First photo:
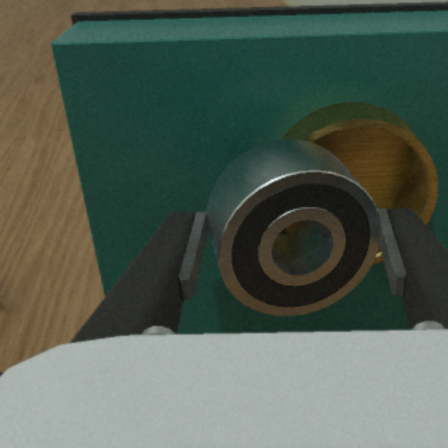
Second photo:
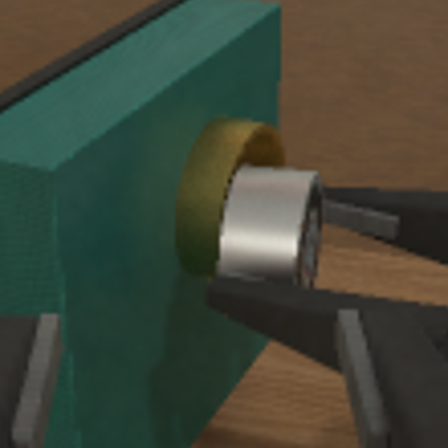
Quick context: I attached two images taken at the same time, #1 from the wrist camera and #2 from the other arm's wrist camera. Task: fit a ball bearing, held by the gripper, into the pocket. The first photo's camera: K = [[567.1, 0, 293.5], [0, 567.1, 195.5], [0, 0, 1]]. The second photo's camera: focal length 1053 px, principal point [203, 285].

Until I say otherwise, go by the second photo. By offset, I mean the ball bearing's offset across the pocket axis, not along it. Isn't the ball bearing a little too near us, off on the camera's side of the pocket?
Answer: Yes

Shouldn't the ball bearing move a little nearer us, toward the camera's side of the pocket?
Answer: No

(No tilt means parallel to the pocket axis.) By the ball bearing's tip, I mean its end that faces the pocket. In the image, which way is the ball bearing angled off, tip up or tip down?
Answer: Tip down

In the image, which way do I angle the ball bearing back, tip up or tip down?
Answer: Tip up

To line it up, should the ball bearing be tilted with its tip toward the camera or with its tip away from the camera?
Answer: Tilt it 9° with its tip away from the camera.

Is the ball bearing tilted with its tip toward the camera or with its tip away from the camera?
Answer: It's tilted 9° with its tip toward the camera.

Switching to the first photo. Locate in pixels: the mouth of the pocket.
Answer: [355, 198]

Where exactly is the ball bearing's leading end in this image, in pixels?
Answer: [282, 210]

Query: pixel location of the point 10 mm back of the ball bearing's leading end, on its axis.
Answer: [293, 230]

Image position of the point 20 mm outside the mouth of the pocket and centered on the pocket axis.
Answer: [371, 240]

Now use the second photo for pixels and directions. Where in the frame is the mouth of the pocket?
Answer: [254, 205]

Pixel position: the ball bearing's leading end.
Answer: [237, 241]

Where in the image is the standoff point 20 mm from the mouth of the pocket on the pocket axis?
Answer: [326, 220]

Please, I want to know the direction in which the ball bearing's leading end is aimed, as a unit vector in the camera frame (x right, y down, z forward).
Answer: [-0.97, -0.11, 0.24]

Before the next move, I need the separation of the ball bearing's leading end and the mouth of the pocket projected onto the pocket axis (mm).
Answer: 3.7

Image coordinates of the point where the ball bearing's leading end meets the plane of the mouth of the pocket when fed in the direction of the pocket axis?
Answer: [223, 238]

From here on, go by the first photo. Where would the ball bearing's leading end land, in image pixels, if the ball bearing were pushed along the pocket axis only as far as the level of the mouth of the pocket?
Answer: [281, 203]

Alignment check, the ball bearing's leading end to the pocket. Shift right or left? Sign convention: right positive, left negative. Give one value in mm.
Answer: 18.6

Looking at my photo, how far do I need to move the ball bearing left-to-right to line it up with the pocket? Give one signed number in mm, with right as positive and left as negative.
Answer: +18.6 mm
